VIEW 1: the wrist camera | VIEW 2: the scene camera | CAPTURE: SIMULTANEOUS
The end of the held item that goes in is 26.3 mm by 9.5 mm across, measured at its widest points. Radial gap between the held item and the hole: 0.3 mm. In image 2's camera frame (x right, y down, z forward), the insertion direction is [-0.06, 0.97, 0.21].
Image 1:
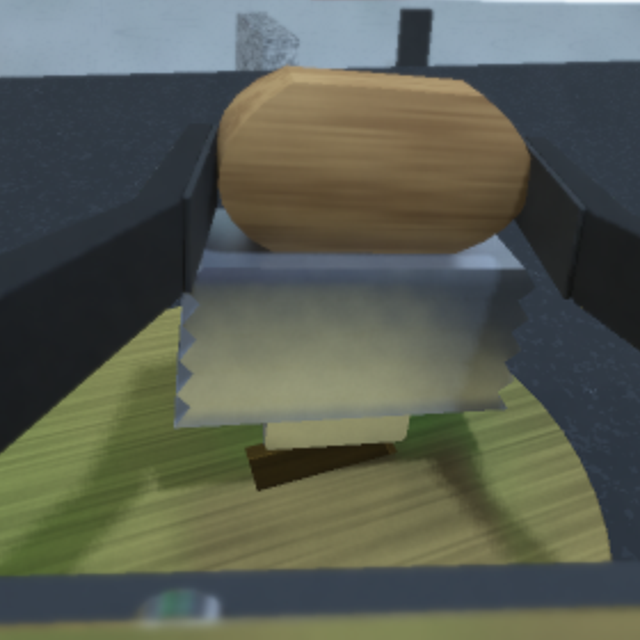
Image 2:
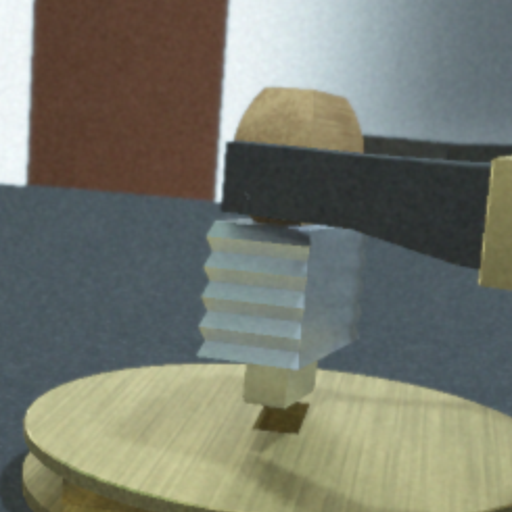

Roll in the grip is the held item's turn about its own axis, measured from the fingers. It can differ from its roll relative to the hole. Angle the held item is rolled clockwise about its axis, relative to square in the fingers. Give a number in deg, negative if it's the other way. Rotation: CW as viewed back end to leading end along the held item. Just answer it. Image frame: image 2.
-9
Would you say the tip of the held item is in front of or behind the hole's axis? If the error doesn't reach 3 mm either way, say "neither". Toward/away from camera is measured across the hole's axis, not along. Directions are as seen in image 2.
neither
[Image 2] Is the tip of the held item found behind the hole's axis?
Yes
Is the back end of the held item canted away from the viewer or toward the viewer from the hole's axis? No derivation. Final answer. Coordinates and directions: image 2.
Away
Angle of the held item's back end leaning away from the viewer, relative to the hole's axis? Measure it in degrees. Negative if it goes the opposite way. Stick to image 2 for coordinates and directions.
4
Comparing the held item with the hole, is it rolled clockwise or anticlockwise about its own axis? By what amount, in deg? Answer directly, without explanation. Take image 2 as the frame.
Clockwise, 9 degrees
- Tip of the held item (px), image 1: (331, 427)
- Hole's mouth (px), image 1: (321, 450)
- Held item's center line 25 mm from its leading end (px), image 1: (349, 310)
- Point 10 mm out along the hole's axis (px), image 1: (324, 405)
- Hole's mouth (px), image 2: (282, 415)
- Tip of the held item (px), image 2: (279, 397)
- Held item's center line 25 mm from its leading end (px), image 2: (289, 286)
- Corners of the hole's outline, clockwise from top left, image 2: (267, 398), (310, 403), (298, 434), (251, 429)
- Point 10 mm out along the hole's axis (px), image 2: (285, 372)
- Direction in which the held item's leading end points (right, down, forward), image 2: [-0.08, 0.99, 0.14]
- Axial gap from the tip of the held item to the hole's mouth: 3.7 mm
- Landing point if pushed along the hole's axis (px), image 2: (278, 412)
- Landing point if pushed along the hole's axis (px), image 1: (330, 442)
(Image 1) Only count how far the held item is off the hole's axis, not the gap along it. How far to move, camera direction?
1.8 mm toward the camera.
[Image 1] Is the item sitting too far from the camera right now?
Yes
